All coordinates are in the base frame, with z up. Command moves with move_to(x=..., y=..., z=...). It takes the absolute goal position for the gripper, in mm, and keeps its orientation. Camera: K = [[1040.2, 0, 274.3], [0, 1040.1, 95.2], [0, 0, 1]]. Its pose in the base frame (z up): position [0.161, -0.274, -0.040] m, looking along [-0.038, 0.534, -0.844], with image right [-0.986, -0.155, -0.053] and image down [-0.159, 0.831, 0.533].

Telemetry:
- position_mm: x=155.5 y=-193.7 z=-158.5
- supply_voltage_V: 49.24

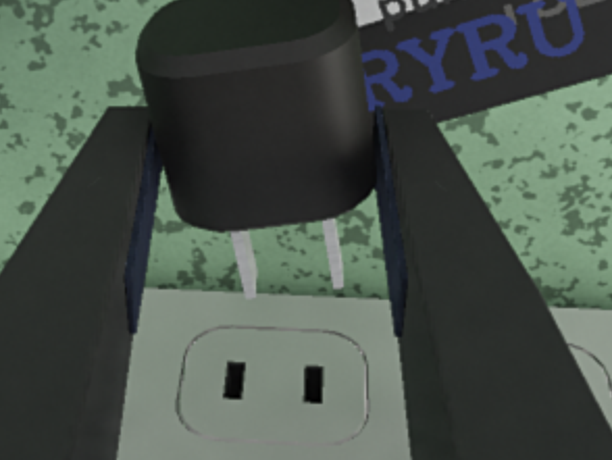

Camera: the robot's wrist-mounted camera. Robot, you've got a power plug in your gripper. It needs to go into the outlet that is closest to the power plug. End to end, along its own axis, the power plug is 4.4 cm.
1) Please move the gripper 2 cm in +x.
move_to(x=175.5, y=-193.7, z=-158.5)
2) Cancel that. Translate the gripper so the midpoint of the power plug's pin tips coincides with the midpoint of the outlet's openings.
move_to(x=154.9, y=-169.1, z=-161.2)
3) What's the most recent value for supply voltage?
49.24 V
